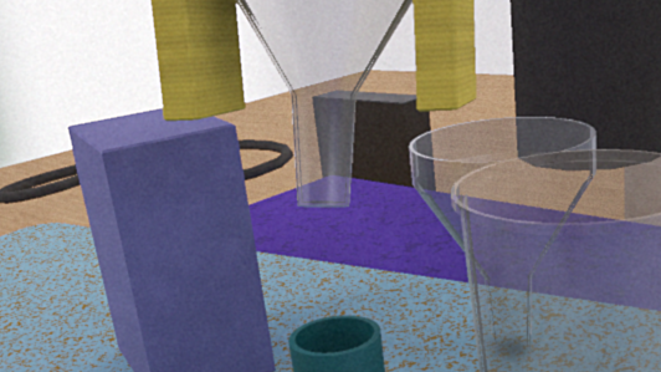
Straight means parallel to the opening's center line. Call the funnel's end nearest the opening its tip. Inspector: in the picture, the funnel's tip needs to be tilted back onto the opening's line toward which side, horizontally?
Right

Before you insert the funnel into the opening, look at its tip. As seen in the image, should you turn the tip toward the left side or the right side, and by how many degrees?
The right side, 8 degrees

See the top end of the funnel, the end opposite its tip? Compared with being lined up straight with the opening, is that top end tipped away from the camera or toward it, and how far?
Away from the camera, 19 degrees.

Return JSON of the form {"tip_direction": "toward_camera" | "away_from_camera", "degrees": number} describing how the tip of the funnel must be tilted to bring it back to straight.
{"tip_direction": "away_from_camera", "degrees": 19}

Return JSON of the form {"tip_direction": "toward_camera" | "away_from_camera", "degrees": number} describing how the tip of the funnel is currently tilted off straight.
{"tip_direction": "toward_camera", "degrees": 19}

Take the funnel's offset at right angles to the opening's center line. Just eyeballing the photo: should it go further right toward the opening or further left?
It should go further left.

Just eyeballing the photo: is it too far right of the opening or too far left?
It's too far right.

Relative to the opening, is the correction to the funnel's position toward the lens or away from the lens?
Toward the lens

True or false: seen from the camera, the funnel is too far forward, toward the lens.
False

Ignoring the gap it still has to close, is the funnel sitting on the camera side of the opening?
No
